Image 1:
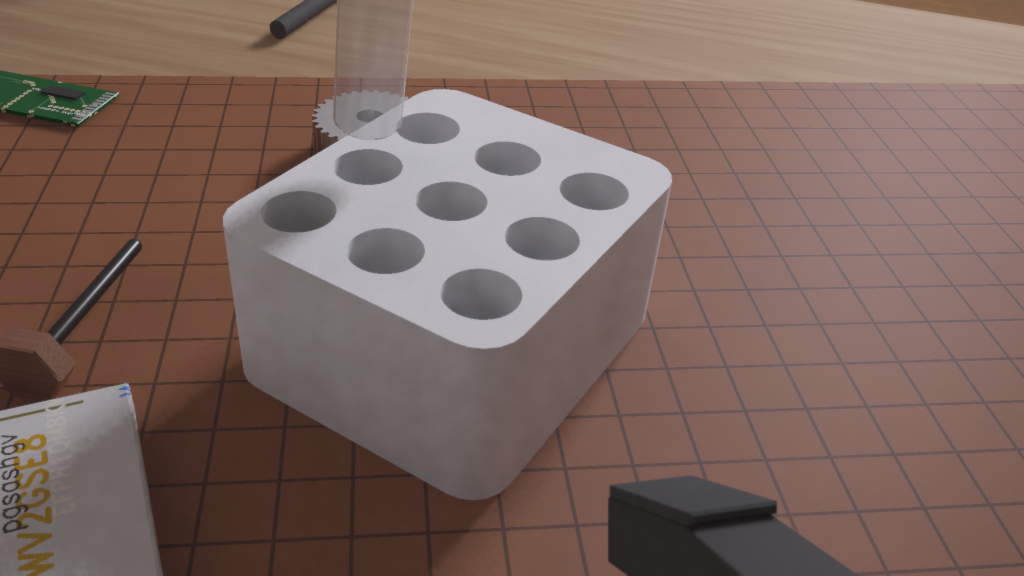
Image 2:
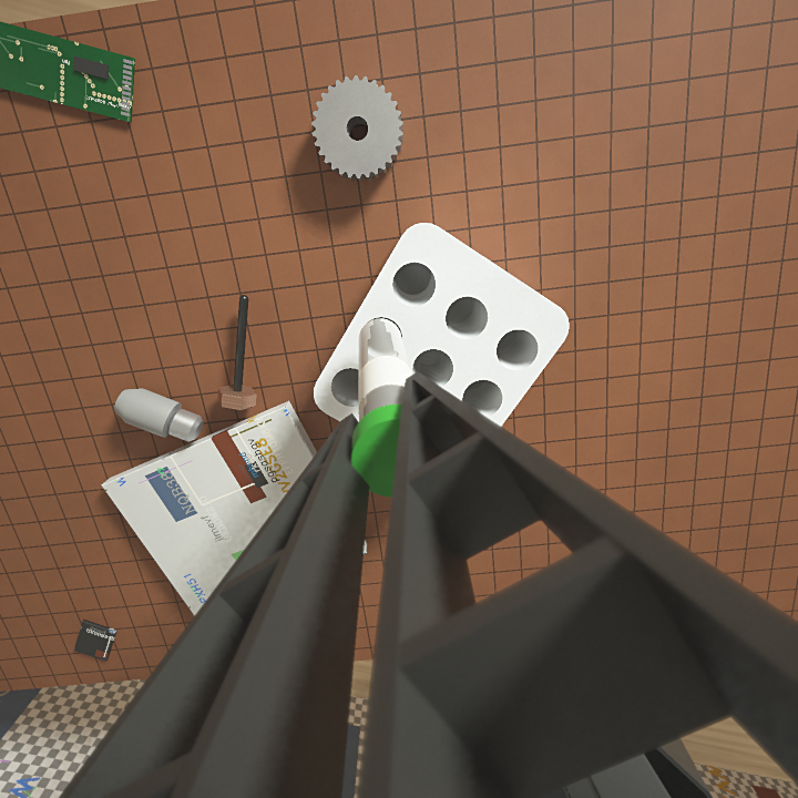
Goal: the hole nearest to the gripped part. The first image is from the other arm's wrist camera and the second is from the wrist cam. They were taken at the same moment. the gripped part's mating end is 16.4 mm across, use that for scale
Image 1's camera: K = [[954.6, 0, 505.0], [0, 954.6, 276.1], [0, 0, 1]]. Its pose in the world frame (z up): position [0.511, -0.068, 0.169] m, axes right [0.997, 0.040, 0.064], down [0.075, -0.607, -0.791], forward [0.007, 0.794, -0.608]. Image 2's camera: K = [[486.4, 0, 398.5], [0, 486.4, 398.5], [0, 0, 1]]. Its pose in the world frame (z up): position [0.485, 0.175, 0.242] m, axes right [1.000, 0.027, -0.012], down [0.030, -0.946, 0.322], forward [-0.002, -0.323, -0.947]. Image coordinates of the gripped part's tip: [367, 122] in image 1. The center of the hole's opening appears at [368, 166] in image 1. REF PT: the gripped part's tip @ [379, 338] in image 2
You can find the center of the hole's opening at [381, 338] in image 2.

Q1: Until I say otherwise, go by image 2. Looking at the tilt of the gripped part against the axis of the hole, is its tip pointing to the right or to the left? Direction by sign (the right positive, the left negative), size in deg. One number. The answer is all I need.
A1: -5

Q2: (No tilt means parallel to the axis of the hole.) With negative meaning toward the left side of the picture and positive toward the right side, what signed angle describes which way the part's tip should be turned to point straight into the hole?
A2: +5°

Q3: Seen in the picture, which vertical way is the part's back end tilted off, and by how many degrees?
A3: Down, 5°

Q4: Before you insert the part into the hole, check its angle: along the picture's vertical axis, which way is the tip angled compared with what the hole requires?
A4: Up

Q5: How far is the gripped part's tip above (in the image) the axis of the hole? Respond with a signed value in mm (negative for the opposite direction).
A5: +2.0
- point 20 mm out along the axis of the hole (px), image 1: [366, 92]
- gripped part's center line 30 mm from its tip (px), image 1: [374, 8]
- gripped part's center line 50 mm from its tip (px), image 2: [386, 388]
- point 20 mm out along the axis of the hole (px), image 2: [379, 349]
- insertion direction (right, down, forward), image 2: [0.01, -0.32, 0.95]
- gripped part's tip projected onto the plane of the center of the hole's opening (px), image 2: [381, 333]
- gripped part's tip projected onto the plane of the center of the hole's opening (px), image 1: [368, 162]

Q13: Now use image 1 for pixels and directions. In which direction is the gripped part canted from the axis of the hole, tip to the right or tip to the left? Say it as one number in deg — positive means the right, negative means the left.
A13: -4
